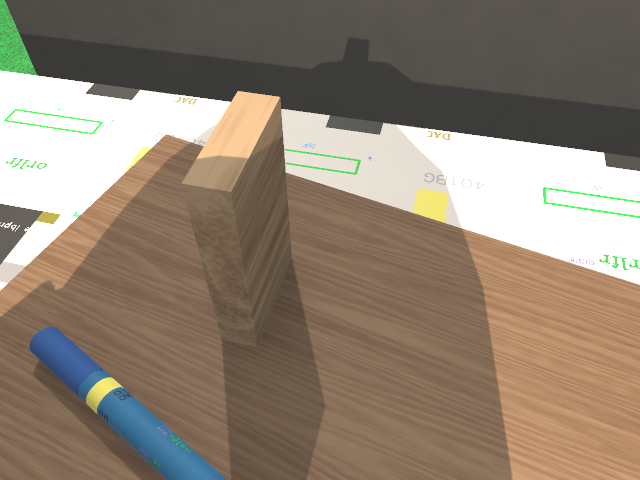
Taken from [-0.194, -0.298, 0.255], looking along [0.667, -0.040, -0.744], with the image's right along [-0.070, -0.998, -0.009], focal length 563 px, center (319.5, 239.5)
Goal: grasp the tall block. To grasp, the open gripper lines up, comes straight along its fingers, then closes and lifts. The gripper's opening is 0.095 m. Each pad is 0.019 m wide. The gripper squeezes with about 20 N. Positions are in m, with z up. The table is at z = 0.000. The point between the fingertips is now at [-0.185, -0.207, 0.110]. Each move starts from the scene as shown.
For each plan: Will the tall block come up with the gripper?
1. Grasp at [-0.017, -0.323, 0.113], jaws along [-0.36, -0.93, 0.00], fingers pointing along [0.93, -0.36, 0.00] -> No
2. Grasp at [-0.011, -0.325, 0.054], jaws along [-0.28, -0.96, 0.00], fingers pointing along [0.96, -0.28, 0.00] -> No
